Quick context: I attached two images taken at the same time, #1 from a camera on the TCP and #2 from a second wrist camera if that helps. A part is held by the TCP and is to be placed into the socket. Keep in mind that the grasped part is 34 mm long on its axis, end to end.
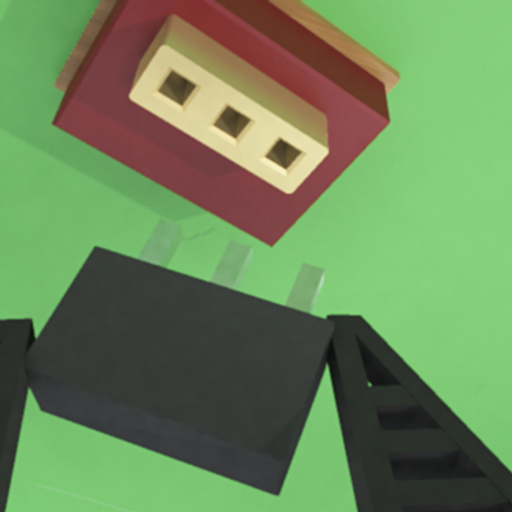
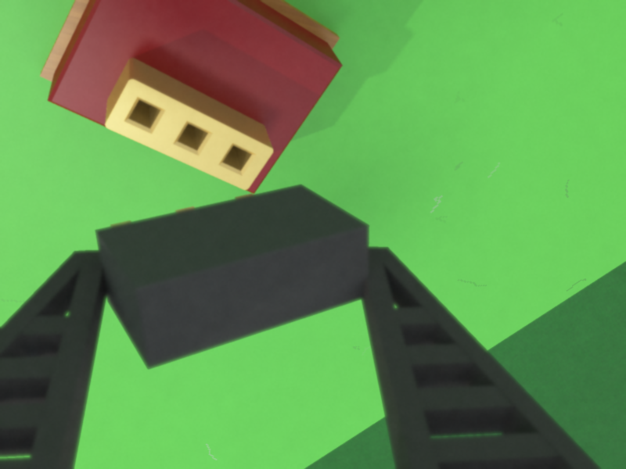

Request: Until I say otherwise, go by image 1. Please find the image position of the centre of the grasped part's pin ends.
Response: (241, 250)

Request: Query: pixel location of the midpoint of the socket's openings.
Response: (231, 124)

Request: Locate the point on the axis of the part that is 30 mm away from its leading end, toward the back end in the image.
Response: (162, 411)

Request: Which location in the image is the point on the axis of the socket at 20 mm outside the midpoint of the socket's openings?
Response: (223, 188)

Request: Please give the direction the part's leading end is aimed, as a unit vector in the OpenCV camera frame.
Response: [0.34, -0.77, 0.53]

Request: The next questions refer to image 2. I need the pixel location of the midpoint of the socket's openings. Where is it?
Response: (192, 138)

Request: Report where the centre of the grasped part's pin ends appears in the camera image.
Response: (185, 217)

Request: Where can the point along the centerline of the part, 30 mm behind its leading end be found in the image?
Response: (255, 283)

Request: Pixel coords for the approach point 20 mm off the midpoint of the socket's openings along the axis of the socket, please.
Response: (199, 183)

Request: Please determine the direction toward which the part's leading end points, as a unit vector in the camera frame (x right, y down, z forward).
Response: [-0.51, -0.36, 0.78]

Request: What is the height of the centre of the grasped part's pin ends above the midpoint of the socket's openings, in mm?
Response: 34 mm

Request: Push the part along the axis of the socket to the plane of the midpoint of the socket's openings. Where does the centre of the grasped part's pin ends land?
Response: (176, 133)

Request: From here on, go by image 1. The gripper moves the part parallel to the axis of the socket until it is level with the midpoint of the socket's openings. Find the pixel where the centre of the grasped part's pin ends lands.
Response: (250, 133)

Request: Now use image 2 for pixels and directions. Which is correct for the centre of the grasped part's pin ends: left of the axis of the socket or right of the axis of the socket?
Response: Left

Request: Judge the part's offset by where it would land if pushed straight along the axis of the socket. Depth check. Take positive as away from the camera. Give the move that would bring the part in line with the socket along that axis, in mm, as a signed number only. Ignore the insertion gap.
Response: +2

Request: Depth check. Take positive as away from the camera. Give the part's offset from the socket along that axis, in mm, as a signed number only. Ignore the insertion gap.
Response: -2

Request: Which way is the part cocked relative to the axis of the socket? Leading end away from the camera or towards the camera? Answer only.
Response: Away

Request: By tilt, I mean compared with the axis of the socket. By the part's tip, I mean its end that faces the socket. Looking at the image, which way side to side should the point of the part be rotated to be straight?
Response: Right

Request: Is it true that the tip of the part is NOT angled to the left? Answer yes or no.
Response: no

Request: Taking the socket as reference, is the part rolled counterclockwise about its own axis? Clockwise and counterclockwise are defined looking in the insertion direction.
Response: Yes

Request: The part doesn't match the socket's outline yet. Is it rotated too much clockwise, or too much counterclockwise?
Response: It's rotated too much counterclockwise.

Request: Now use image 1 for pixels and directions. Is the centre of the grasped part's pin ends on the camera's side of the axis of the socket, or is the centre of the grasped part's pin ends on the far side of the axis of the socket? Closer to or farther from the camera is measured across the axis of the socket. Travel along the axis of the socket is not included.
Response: Far side

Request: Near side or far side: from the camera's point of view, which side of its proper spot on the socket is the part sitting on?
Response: Far side
